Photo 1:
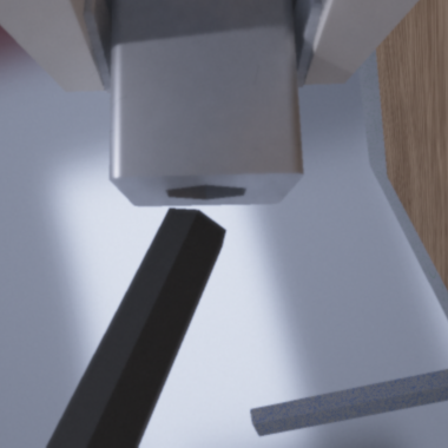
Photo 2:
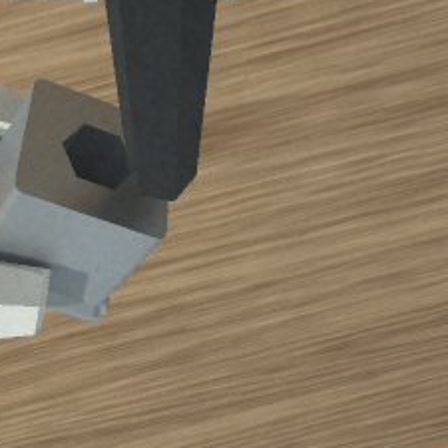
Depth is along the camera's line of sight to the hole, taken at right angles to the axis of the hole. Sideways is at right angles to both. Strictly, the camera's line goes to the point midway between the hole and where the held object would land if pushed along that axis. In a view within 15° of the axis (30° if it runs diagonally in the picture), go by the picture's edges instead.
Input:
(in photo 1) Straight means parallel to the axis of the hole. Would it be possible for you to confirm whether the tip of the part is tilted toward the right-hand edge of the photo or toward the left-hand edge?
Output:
It is tilted toward the right-hand edge.
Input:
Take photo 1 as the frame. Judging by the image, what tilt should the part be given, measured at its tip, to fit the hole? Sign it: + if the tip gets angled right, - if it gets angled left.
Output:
-23°
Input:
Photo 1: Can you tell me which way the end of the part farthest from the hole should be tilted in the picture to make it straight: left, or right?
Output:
Right
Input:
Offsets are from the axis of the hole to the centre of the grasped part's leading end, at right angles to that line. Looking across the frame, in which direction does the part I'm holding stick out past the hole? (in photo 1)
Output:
To the left.
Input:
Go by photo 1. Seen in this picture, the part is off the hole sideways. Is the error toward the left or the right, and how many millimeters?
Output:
Toward the left, 1.6 mm
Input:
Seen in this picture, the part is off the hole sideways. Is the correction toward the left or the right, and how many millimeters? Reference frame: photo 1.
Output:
Toward the right, 1.6 mm
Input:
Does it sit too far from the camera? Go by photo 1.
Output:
Yes.
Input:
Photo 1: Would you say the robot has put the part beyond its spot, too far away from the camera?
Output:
Yes
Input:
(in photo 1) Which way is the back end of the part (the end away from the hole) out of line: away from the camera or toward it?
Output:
Toward it
